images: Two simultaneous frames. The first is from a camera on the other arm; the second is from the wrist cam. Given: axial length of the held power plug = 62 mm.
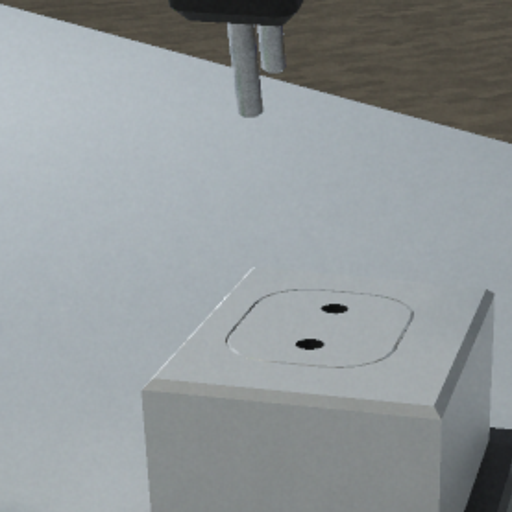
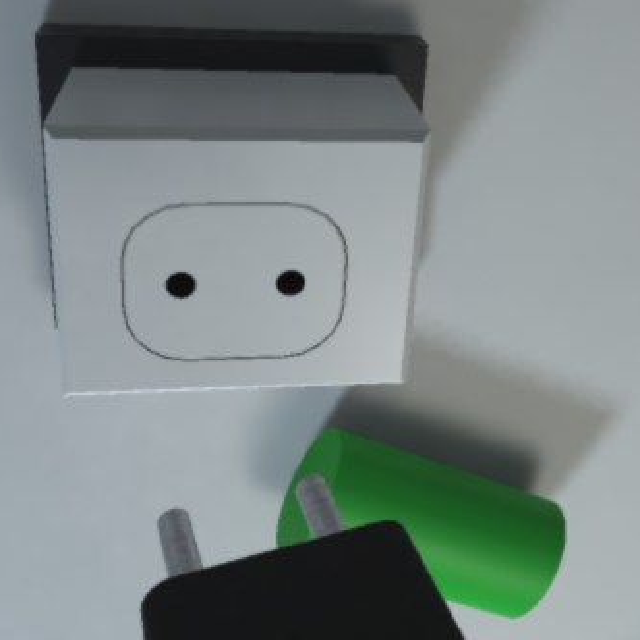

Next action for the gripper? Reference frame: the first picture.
Tilt the held power plug's rear end 3 deg right and 11 deg away from the camera, pivoting on its tip. Roll it 3 deg clockwise, as seen from its rear end. Shift the held power plug 9.7 mm right and 2.8 mm towards the camera. Then slide it straight in.
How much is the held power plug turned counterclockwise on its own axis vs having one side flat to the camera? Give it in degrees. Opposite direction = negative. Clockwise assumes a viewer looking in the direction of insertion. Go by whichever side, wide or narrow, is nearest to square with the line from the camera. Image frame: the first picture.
-15
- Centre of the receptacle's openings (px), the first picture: [322, 325]
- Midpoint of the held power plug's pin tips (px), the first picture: [262, 91]
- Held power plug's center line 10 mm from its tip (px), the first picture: [257, 35]
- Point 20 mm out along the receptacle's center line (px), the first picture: [321, 223]
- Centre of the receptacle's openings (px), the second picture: [236, 284]
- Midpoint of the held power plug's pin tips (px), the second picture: [242, 501]
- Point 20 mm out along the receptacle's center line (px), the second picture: [239, 346]
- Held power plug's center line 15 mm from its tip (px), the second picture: [271, 583]
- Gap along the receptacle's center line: 43.1 mm
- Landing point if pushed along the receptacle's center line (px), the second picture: [234, 333]
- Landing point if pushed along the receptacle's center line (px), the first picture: [270, 320]
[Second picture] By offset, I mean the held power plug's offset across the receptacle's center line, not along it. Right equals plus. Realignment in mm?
0.7 mm
